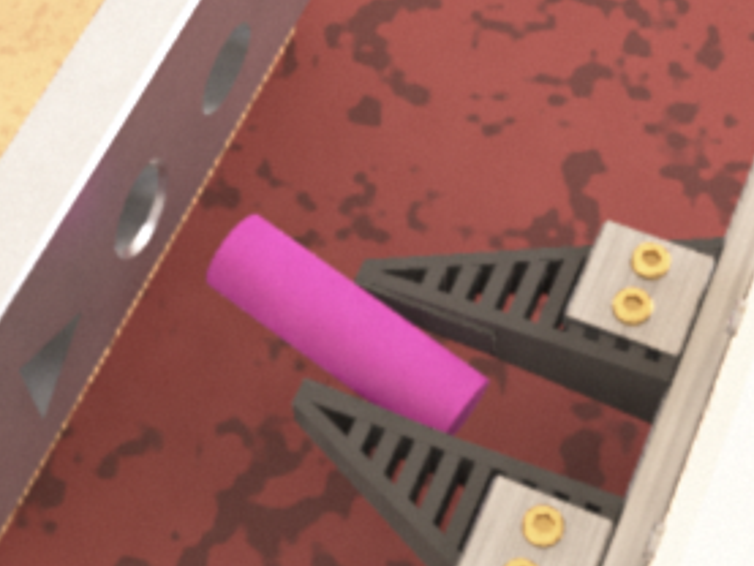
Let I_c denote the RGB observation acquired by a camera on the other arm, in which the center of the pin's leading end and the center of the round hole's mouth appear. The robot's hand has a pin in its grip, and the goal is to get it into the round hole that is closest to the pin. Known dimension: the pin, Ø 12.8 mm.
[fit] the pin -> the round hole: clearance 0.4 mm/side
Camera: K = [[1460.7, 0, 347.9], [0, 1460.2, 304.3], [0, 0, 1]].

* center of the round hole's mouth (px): (142, 209)
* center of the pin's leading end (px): (233, 250)
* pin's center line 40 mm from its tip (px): (447, 404)
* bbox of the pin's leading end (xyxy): [206, 215, 260, 284]
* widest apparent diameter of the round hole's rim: 93 px
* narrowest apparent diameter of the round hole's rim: 32 px
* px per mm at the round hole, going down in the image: 6.8
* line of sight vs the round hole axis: 70.0 deg
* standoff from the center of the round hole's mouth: 13 mm
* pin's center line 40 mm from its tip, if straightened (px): (479, 347)
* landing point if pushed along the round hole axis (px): (160, 221)
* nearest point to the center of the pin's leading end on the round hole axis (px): (219, 239)

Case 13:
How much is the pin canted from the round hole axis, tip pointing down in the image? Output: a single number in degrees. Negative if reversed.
-13.6

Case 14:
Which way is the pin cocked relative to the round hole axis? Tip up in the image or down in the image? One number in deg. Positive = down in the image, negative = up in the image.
-13.6

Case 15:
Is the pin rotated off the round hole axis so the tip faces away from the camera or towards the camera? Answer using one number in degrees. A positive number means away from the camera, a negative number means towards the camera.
1.8

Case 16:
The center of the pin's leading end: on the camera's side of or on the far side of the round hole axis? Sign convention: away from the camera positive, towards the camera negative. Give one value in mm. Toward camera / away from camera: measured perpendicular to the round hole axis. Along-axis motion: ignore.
9

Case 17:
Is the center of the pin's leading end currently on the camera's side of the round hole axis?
no
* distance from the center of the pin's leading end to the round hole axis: 9 mm
